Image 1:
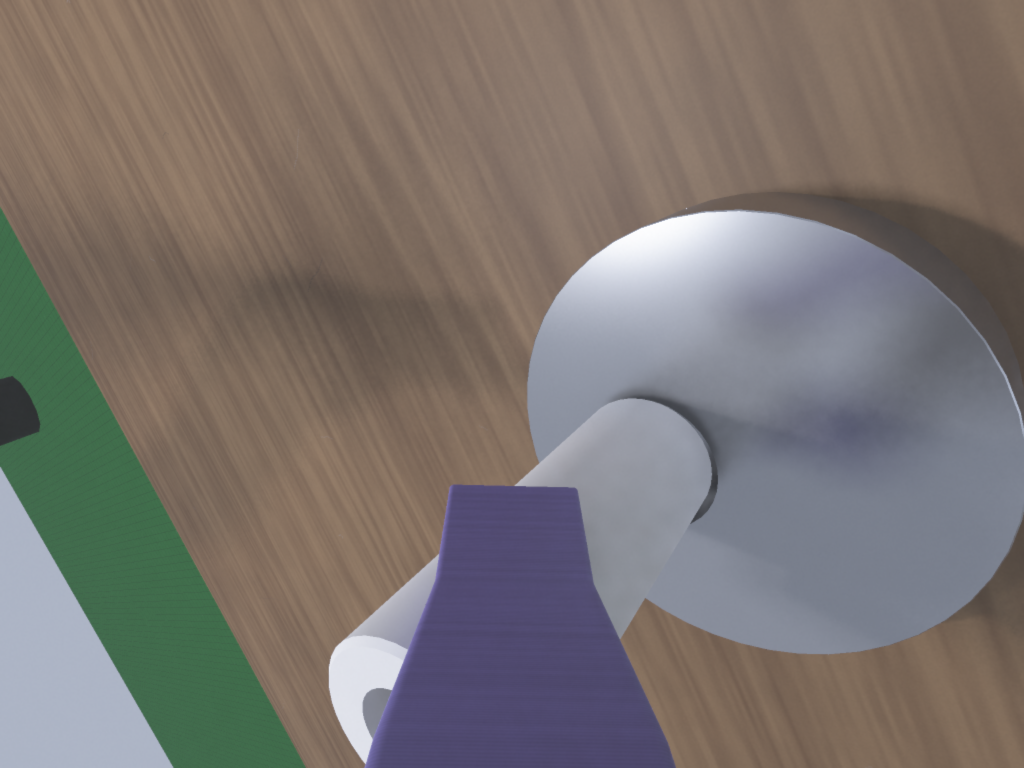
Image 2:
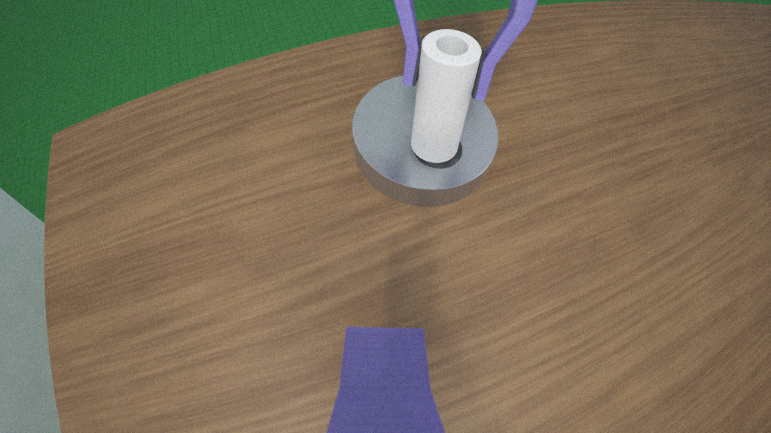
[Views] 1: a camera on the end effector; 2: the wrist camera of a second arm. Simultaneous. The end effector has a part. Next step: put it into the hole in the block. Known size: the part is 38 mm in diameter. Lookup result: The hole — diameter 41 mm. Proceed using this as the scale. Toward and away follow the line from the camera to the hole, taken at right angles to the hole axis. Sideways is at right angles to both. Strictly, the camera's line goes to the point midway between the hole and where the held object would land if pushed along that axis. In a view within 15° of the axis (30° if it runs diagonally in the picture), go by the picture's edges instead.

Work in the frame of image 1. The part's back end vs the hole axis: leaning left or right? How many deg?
Right, 2°
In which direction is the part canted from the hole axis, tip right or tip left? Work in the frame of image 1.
Left
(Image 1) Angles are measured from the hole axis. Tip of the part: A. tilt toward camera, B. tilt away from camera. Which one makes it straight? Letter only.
A
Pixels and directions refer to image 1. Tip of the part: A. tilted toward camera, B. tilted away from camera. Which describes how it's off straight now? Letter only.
B
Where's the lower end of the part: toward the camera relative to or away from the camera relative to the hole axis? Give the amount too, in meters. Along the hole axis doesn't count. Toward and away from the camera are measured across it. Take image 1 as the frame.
Toward, 0.003 m
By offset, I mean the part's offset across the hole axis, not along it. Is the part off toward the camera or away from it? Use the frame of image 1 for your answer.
toward
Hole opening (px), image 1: [646, 465]
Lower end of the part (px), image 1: [643, 461]
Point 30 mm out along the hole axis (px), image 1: [596, 519]
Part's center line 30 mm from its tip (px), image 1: [597, 516]
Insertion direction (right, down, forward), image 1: [0.57, -0.36, 0.74]
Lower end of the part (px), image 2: [434, 143]
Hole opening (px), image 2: [437, 147]
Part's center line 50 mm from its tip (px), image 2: [442, 100]
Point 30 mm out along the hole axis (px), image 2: [443, 124]
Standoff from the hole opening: 0.004 m
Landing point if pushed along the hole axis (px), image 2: [433, 146]
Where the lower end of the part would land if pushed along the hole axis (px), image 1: [648, 456]
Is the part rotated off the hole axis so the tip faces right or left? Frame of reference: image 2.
Right
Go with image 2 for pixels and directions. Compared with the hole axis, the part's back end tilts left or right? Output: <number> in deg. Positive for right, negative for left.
-2
